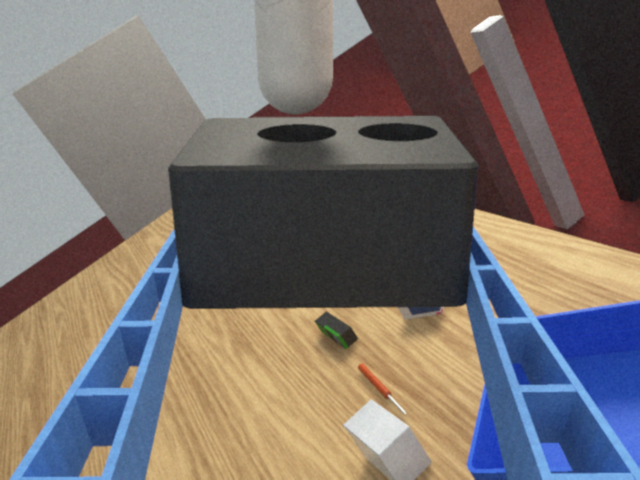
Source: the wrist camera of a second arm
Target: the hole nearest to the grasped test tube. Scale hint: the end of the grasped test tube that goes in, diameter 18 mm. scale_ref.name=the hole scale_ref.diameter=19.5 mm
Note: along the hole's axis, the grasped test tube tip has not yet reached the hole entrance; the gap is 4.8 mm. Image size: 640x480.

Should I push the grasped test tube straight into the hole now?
Yes. It's lined up and straight, so slide it straight in.
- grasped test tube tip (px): (296, 112)
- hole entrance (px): (296, 132)
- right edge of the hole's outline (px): (336, 132)
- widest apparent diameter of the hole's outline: 79 px
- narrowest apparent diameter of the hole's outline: 18 px
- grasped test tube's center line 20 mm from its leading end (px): (294, 26)
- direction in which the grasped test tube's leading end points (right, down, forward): [0.01, 0.92, 0.38]
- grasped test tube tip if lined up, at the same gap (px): (296, 113)
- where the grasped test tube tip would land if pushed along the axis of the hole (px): (296, 132)
